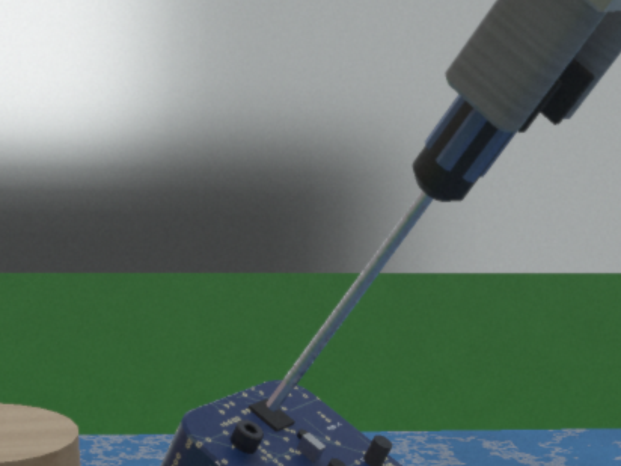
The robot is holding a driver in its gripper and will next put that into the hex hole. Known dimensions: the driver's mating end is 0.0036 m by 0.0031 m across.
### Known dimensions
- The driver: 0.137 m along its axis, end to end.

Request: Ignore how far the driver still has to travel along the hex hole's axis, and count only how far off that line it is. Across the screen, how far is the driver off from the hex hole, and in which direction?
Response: 2 mm to the right
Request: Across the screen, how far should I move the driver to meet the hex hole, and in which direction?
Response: 2 mm to the left
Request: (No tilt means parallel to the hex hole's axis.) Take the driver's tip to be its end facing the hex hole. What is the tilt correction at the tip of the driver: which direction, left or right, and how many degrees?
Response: Right, 8°
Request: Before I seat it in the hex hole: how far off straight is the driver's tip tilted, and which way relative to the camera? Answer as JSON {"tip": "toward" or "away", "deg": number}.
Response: {"tip": "away", "deg": 7}
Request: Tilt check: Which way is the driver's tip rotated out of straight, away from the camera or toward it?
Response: The tip is rotated 7° away from the camera.
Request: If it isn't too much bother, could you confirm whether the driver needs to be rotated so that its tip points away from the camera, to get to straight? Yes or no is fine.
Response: No
